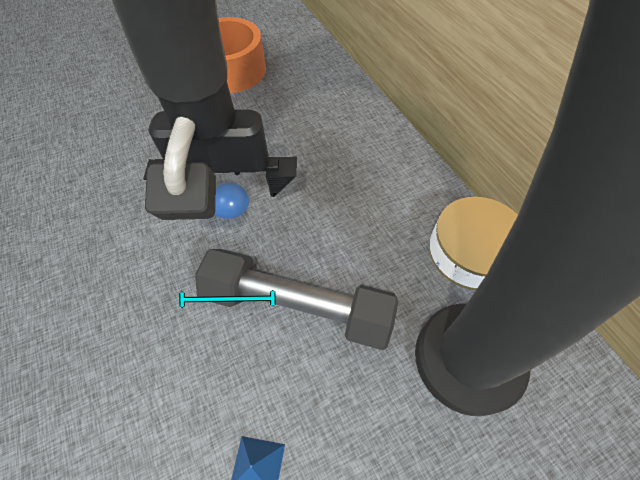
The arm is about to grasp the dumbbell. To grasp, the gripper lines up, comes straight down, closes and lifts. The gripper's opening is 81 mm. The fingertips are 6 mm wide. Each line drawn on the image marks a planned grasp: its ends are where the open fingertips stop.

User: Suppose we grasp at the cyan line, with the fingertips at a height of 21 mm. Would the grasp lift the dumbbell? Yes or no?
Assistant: No

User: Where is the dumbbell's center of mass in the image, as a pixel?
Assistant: (296, 295)
